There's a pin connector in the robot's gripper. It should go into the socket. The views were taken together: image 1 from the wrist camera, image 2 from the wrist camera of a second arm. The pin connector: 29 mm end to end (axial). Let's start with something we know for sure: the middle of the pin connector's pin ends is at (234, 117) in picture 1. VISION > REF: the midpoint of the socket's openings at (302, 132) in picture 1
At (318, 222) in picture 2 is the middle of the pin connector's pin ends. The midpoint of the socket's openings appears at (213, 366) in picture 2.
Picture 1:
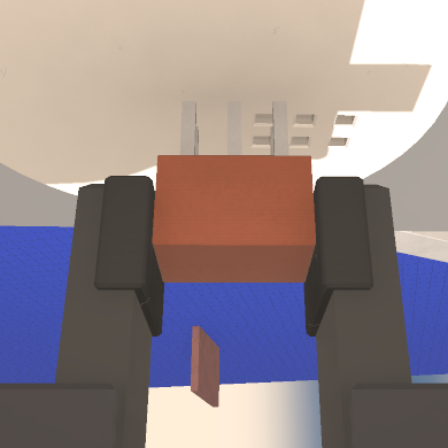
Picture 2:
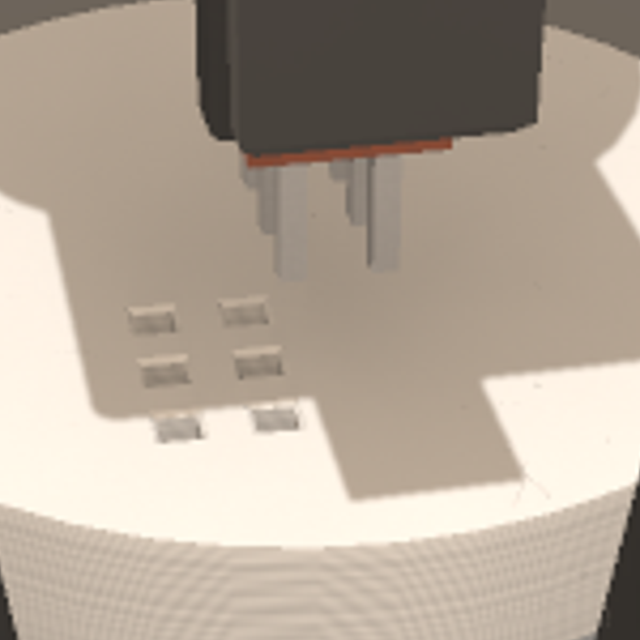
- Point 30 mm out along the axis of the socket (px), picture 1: (309, 270)
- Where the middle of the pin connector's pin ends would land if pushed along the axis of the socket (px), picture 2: (317, 267)
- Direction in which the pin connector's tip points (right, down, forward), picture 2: [-0.01, 0.79, 0.61]
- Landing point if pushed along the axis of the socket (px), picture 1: (234, 96)
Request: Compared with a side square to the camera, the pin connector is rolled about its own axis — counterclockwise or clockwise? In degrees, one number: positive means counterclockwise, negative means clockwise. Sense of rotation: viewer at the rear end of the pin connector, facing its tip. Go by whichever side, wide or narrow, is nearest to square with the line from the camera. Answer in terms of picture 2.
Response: 12
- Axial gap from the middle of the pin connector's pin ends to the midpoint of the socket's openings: 5 mm
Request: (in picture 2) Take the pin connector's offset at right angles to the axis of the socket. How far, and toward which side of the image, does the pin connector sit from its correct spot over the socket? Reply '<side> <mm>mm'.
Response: right 9mm
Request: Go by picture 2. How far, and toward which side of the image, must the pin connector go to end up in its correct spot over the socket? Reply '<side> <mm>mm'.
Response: left 9mm
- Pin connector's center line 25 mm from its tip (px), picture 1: (234, 243)
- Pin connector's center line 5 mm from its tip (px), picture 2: (318, 172)
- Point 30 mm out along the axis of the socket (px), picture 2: (205, 40)
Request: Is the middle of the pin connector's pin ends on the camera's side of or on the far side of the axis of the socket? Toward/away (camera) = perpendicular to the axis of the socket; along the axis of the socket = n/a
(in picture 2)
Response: Far side
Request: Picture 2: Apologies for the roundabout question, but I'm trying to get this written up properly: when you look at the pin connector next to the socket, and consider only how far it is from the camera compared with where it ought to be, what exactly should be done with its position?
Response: Move it closer to the camera
